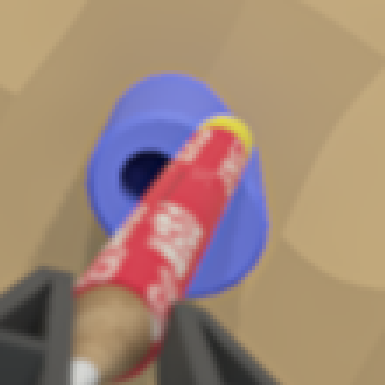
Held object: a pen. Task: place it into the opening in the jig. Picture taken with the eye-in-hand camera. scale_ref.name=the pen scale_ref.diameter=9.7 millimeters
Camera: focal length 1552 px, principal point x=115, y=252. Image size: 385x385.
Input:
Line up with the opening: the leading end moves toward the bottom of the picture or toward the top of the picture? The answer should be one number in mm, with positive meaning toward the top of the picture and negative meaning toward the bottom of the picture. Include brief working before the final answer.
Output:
Leading end at x=223, y=144, opening at x=150, y=180
Gap along the axis ≈ 0.5 mm
Pushed straight in, it lands at x=223, y=143
Its miss has a component of 37.3 px toward the top of the picture
Scale that way ≈ 5.96 px/mm
Offset = 37.3 / 5.96 = 6.3 mm
=> -6.3

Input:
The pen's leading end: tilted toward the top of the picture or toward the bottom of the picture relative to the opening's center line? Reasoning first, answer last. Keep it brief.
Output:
Leading end at x=223, y=144
50 mm back along its center line: x=191, y=196
If it were straight, that would be at x=224, y=207
The difference has a component of 10.0 px toward the top of the picture
At about 7.36 px/mm, that's 10.0 / 7.36 = 1.4 mm
Its rear end leans asin(1.4 / 50) = 2° that way, so its leading end points toward the bottom of the picture
=> down

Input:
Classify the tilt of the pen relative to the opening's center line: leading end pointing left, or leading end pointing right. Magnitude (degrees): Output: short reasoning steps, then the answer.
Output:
Leading end at x=223, y=144
50 mm back along its center line: x=191, y=196
If it were straight, that would be at x=224, y=207
The difference has a component of 33.5 px left
At about 7.53 px/mm, that's 33.5 / 7.53 = 4.4 mm
Its rear end leans asin(4.4 / 50) = 5° that way, so its leading end points right
=> right, 5 degrees
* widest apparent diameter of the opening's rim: 64 px
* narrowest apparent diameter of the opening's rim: 62 px
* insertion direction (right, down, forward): [0.06, -0.24, 0.97]
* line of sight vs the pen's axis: 9 degrees
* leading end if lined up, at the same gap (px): x=150, y=180
